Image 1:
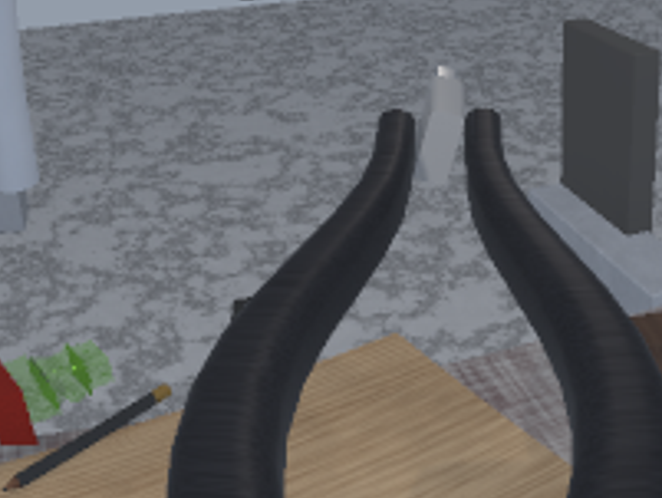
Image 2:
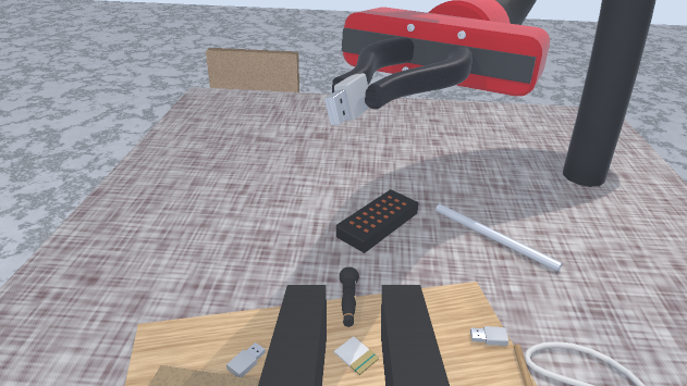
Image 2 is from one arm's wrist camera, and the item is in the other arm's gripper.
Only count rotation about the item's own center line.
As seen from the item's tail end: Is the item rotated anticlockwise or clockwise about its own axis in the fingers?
clockwise

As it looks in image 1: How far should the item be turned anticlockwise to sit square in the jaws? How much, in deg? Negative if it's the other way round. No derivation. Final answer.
16

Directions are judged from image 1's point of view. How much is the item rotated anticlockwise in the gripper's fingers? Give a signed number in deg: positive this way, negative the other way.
-16

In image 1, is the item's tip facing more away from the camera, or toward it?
away

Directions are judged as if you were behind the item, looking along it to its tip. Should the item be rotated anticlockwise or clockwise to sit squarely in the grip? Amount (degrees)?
16° anticlockwise
